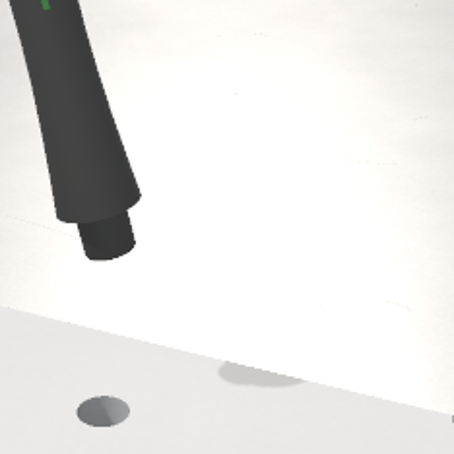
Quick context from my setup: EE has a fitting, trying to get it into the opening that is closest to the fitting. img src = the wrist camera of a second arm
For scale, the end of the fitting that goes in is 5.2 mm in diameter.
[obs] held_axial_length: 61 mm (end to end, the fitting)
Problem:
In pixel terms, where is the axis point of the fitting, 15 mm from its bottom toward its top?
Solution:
(72, 106)

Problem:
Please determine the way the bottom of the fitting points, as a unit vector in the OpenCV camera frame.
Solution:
[0.23, 0.89, 0.39]

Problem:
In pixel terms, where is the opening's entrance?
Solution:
(103, 411)

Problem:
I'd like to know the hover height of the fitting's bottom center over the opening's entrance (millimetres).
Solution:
17.0 mm

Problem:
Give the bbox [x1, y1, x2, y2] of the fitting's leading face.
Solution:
[85, 238, 136, 261]

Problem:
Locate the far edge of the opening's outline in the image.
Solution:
(102, 396)

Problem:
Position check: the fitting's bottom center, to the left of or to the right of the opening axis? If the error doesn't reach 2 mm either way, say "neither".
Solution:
neither

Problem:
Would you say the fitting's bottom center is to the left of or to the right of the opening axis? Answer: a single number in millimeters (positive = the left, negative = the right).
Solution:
-1.3

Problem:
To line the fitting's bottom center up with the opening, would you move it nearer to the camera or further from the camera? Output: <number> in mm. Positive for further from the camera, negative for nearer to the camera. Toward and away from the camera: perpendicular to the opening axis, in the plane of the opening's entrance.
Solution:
-3.4

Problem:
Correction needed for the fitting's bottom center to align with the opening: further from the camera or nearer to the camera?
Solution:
nearer

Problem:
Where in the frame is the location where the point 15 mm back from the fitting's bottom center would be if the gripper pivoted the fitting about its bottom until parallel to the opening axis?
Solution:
(106, 106)

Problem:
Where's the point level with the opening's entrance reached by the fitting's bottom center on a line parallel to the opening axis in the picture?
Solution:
(115, 391)

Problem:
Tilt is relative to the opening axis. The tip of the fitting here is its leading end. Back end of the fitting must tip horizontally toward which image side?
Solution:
Right

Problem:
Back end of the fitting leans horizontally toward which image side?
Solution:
Left

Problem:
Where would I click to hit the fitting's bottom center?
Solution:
(110, 250)

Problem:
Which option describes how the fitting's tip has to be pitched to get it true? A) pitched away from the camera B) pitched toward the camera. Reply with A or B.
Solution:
A

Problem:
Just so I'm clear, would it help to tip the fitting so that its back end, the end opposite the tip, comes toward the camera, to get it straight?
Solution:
Yes
